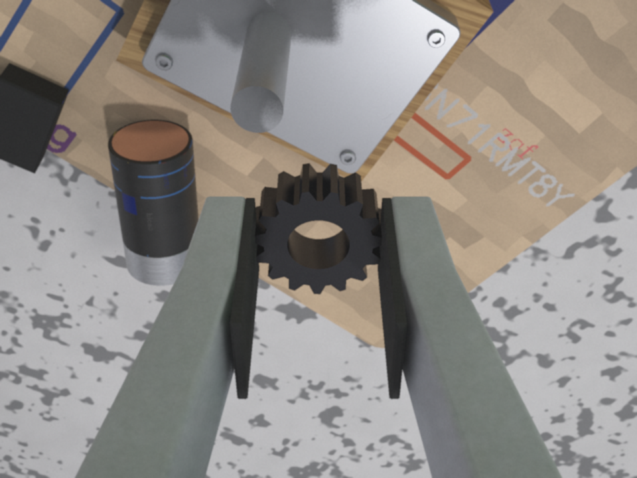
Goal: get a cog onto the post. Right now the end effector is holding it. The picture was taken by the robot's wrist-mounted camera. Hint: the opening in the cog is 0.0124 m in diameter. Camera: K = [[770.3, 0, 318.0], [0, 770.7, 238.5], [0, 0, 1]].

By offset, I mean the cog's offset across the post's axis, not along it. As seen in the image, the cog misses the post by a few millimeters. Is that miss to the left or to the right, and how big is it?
To the right, 15.4 mm
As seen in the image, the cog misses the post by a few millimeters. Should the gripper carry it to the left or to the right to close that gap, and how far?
To the left, 15.4 mm
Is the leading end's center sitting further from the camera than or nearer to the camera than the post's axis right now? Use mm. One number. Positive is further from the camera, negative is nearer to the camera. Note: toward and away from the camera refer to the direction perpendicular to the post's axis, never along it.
7.5
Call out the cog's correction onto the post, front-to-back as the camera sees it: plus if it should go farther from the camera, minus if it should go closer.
-7.5 mm
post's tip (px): [256, 110]
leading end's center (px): [318, 215]
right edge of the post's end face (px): [283, 112]
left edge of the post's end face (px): [230, 107]
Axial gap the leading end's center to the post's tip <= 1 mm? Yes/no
no
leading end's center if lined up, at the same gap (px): [245, 179]
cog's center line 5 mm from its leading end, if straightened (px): [318, 230]
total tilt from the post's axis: 1°
